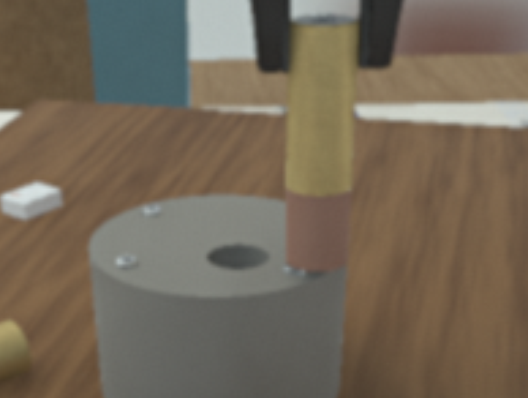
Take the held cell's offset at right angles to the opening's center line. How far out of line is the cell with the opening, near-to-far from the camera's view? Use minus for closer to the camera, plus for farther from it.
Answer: -8.5 mm

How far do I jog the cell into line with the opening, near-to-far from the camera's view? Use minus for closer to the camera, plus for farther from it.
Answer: +8.5 mm

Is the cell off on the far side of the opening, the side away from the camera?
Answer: No

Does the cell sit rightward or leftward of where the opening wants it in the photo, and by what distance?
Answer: Rightward, 23.2 mm
